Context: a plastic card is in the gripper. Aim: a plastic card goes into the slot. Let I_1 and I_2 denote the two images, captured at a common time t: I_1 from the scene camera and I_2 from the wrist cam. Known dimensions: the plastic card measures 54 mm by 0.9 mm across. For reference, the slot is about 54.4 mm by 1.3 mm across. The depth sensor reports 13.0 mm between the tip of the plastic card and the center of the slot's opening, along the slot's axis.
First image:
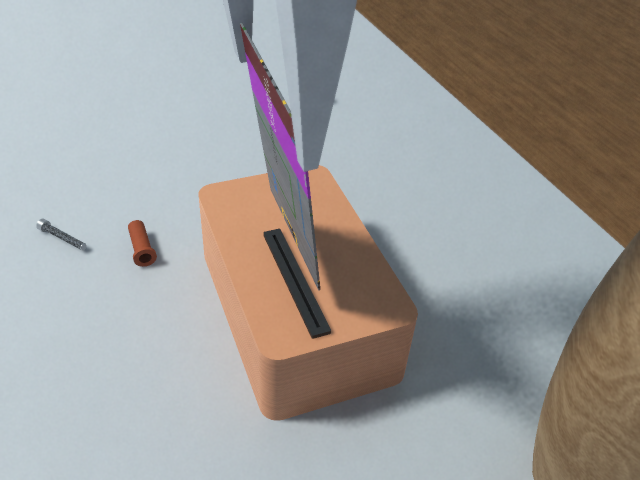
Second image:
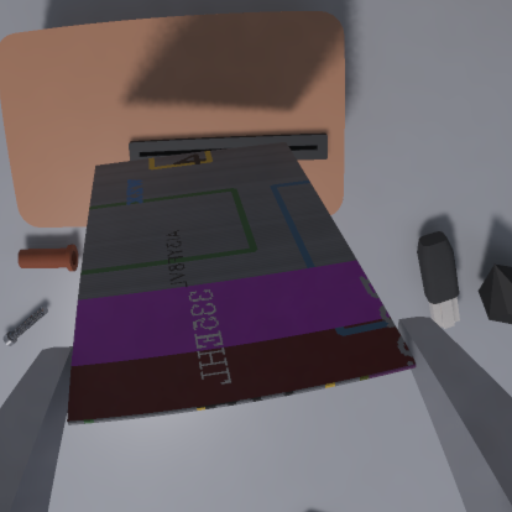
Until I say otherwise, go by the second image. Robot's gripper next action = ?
Swing the plastic card's back end 10° left and 10° toward the top of the picture, pivoting on its tip. Shift the plastic card 10 mm right and 2 mm toward the bottom of the picture. Then guide it straight in.
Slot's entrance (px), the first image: (294, 277)
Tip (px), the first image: (294, 237)
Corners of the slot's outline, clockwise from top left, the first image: (273, 236), (276, 236), (319, 324), (316, 325)
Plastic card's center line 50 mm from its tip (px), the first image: (281, 155)
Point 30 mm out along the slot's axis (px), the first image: (296, 222)
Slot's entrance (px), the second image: (227, 150)
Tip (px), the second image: (191, 154)
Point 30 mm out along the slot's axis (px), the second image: (223, 181)
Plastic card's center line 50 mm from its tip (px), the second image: (214, 259)
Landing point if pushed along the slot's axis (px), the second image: (195, 142)
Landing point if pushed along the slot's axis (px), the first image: (293, 260)
